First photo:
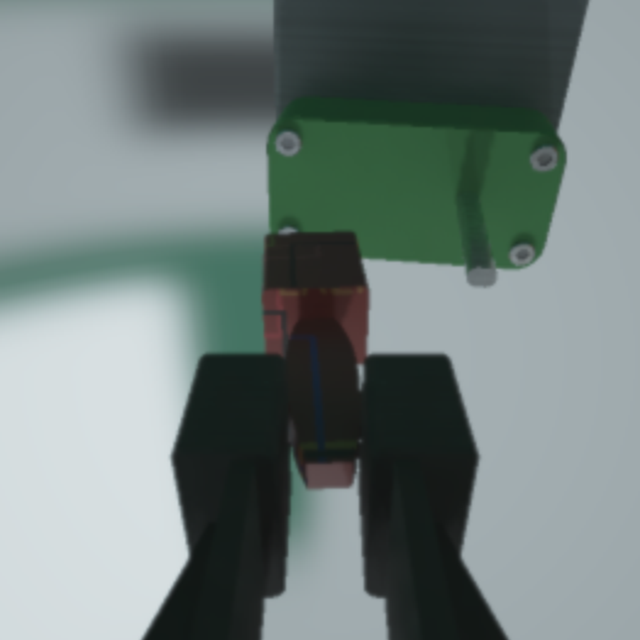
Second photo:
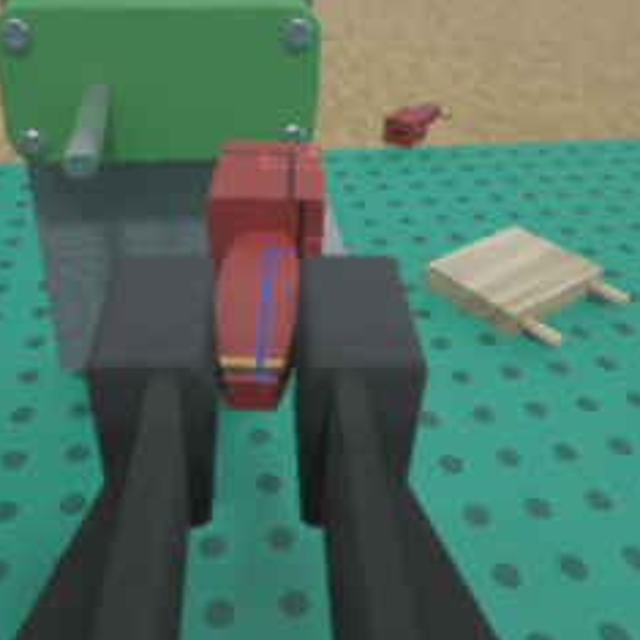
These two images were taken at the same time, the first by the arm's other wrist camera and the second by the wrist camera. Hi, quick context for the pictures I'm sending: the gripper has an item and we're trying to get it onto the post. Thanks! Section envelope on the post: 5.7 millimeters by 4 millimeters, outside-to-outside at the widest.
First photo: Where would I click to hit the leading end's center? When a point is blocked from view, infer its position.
[310, 268]
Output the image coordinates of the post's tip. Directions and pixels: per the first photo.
[481, 277]
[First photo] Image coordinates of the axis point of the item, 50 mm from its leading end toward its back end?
[329, 468]
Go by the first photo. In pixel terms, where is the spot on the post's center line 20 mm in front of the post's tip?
[493, 337]
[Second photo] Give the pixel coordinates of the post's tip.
[80, 166]
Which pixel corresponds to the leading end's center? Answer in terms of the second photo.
[271, 182]
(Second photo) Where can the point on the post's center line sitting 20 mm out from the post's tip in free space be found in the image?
[66, 225]
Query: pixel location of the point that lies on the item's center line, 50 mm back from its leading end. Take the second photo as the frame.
[251, 388]
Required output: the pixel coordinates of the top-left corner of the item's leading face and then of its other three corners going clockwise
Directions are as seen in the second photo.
[221, 139], [322, 141], [318, 222], [223, 219]
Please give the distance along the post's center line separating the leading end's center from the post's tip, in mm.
4.6 mm
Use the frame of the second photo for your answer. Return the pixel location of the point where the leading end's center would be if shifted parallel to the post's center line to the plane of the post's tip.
[267, 170]
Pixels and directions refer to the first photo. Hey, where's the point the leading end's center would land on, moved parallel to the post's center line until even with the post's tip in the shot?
[314, 257]
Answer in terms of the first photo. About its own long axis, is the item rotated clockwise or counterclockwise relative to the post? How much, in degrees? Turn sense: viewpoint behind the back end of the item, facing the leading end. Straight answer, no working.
counterclockwise, 1 degree
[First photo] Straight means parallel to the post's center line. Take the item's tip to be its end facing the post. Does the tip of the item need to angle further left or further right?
Further right
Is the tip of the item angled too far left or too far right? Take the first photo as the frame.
Too far left
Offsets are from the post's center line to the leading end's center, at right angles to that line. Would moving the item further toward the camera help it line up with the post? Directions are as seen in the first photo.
No
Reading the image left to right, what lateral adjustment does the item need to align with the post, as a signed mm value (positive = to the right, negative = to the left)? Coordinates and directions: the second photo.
-31.6 mm
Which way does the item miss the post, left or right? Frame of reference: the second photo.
right
